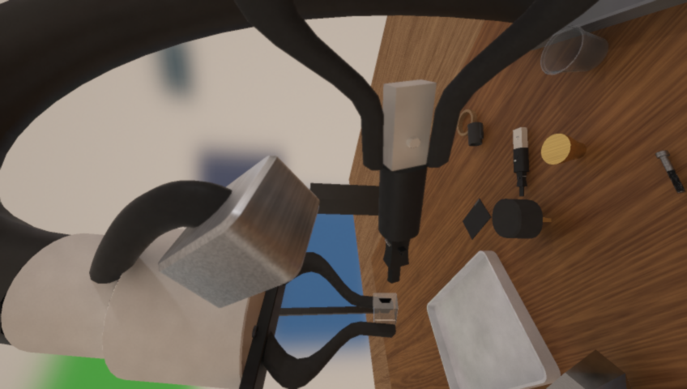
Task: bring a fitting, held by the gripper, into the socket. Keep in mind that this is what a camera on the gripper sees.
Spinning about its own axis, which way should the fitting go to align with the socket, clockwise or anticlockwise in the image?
It should go clockwise.
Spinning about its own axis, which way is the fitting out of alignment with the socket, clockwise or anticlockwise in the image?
It's out anticlockwise.
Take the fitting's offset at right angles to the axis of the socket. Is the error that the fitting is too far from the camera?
No
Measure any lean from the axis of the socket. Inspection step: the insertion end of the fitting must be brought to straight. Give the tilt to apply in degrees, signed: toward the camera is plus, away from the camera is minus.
-11.1°
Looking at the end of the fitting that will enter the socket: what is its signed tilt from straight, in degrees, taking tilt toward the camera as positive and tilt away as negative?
11.1°
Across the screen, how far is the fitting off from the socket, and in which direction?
3.4 mm to the right
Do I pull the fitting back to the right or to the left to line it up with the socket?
left
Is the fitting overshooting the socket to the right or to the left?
right
